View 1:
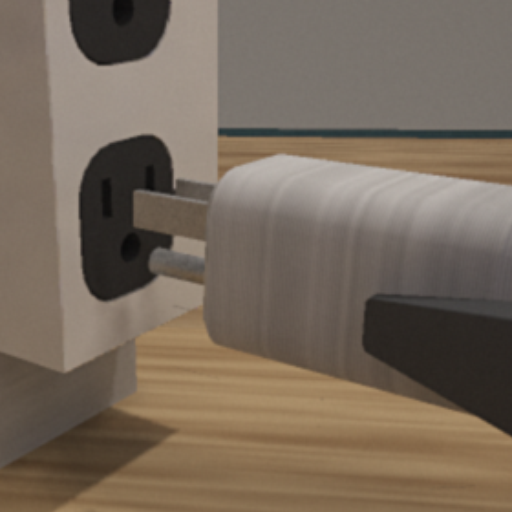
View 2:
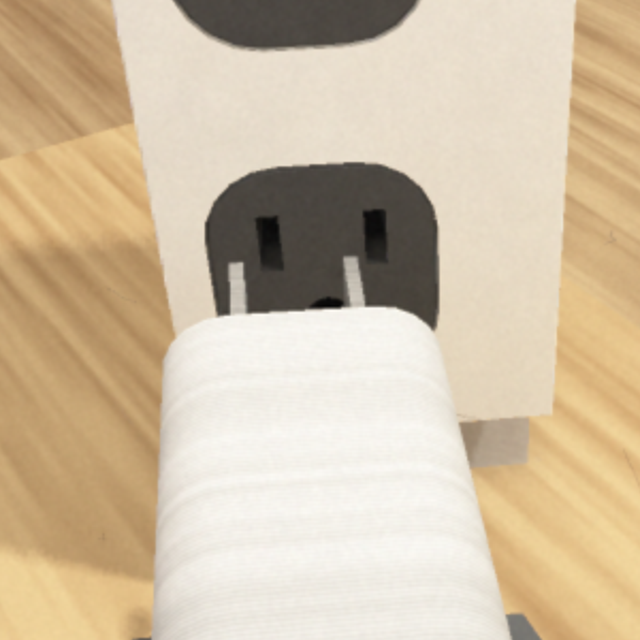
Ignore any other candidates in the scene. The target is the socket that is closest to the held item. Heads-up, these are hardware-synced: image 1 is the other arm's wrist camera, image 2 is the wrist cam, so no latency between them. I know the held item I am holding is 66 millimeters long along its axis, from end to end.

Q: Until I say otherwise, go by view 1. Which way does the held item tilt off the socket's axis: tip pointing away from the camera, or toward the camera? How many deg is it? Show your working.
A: If it were straight, the held item would be seen about 53° from end-on
It's seen about 56° from end-on
Its tail end leans 56 - 53 = 3° away from the camera, so its tip points toward the camera
Answer: 3° toward
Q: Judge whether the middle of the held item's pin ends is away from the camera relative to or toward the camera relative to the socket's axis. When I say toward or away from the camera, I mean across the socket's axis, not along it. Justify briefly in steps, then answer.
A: View 1: tip at [155, 229], socket at [129, 218]
View 2: tip at [297, 318], socket at [326, 277]
Let g be the gap along the axis, d the offset away from view 1's camera, and s the offset downward in view 1
s ≈ 1.0 mm
In view 1 it looks 4.9 mm out along the axis: 0.79 g + 0.62 d = 4.9
In view 2 it looks -3.7 mm across the axis (right is positive): 0.95 d - 0.33 s = -3.7
Solving: g = 9.0 mm, d = -3.5 mm
Answer: toward
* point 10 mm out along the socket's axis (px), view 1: [172, 226]
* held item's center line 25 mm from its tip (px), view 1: [278, 254]
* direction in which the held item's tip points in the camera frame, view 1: [-0.79, -0.20, 0.57]
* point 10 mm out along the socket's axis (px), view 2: [329, 322]
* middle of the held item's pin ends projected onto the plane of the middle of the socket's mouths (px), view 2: [295, 277]
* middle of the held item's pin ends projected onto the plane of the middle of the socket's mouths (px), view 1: [117, 221]
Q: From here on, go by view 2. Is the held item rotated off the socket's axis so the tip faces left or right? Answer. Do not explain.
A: left
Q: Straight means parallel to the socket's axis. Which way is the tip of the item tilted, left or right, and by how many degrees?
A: Left, 2 degrees
